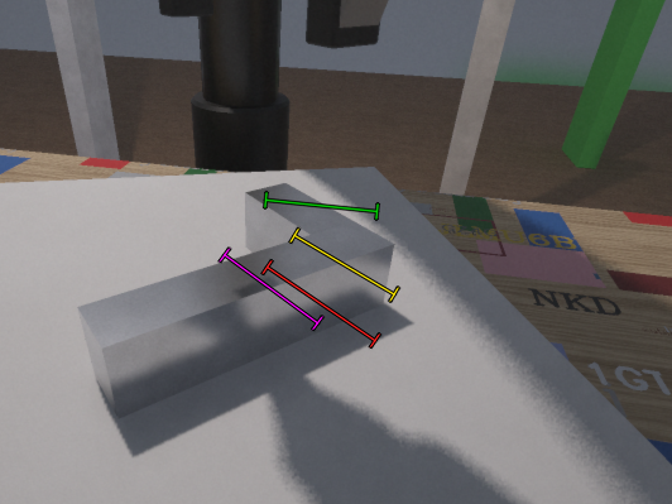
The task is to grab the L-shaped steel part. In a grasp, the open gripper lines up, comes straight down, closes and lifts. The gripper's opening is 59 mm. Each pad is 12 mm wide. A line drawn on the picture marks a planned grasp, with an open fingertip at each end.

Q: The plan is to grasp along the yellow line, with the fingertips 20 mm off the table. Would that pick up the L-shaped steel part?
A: No.
